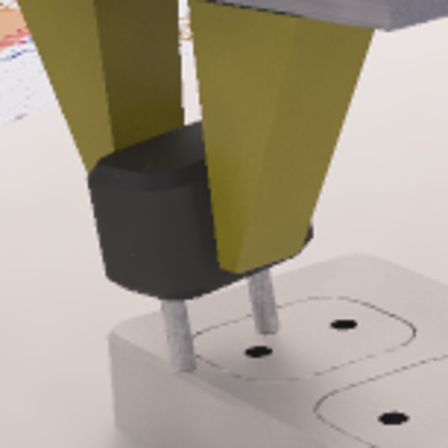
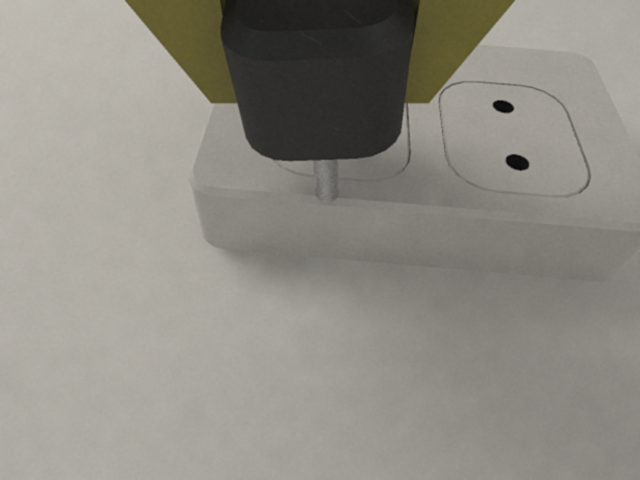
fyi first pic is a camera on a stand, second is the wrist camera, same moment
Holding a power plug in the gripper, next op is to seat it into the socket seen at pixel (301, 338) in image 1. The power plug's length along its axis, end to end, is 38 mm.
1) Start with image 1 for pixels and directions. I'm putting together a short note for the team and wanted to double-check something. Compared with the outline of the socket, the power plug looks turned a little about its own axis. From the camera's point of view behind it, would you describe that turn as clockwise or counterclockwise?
Counterclockwise

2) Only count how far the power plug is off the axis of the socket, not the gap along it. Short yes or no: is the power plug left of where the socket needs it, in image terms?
Yes

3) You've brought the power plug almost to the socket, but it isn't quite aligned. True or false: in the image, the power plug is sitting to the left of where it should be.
True

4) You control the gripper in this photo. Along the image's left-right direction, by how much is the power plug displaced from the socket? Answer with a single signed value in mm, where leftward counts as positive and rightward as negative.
+13.2 mm

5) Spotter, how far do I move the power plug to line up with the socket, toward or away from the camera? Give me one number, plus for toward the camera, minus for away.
-6.3 mm

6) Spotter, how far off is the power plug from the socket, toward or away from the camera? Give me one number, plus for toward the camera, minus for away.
+6.3 mm

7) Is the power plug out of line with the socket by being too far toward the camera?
Yes

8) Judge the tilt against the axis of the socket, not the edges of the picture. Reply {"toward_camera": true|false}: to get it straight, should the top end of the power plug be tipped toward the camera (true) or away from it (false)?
{"toward_camera": true}

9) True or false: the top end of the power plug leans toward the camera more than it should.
False

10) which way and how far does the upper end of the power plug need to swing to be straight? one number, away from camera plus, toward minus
-2°

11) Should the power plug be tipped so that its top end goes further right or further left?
right
